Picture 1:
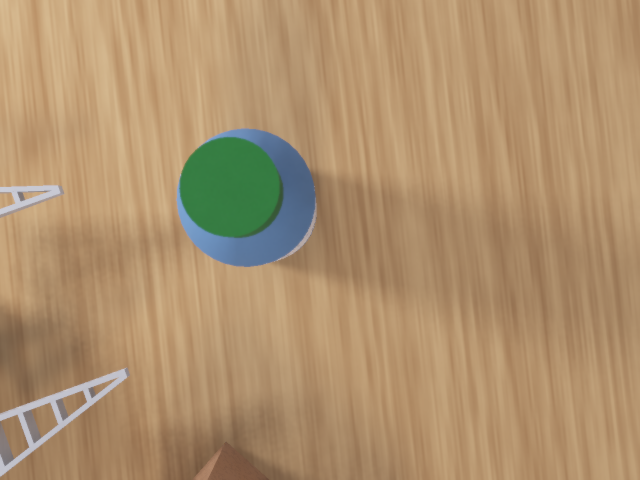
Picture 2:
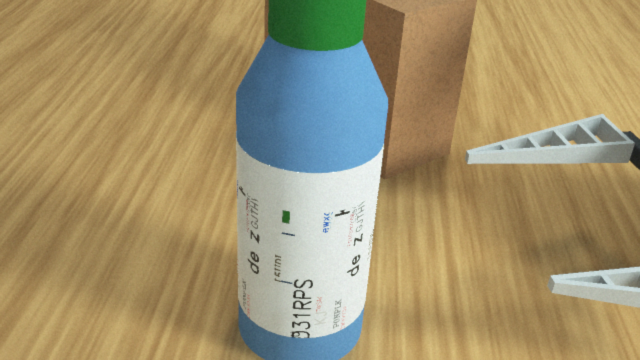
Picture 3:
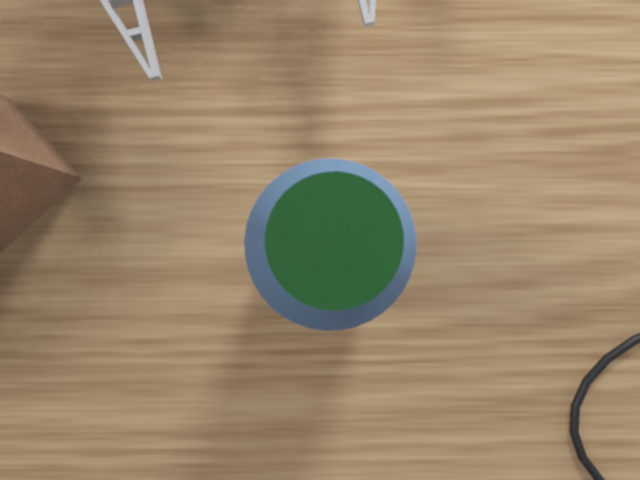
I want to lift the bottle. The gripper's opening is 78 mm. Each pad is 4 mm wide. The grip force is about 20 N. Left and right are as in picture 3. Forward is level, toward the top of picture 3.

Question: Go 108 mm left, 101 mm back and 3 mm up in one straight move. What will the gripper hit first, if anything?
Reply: The box
